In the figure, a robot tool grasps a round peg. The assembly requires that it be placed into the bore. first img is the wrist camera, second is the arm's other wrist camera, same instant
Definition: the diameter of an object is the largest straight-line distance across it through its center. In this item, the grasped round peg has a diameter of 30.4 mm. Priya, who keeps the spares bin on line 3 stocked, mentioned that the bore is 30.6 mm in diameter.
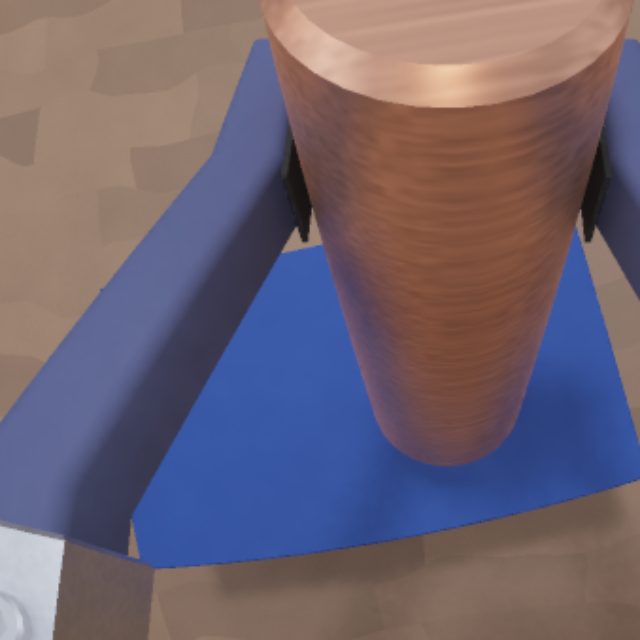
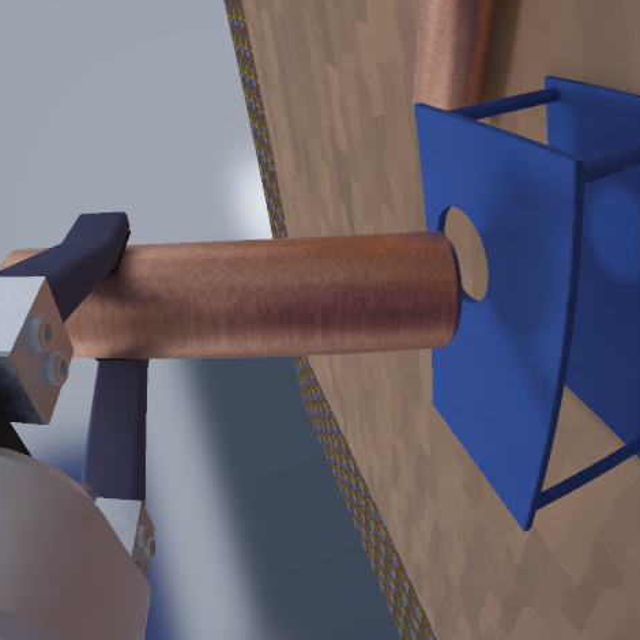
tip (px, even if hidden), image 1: [446, 398]
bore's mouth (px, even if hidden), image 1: [414, 321]
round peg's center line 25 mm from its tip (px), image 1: [446, 359]
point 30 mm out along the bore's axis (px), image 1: [396, 301]
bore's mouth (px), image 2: [461, 255]
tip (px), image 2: [447, 288]
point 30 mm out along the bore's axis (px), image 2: [372, 283]
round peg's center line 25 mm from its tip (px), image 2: [353, 294]
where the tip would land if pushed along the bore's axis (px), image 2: [497, 270]
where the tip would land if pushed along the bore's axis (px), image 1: [451, 400]

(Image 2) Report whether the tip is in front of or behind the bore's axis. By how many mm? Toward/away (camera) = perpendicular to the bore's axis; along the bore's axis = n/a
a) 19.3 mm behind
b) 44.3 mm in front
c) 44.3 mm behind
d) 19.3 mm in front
d

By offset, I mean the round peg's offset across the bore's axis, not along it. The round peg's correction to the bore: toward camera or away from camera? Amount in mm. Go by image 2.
Away from camera, 19.3 mm.

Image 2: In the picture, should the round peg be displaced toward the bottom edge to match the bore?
No

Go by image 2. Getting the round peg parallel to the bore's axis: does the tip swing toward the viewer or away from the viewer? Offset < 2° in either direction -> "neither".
away

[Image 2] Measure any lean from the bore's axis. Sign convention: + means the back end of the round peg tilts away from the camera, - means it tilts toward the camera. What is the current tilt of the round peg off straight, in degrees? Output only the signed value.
+8

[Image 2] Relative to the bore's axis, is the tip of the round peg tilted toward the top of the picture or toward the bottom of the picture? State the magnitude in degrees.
down, 14°
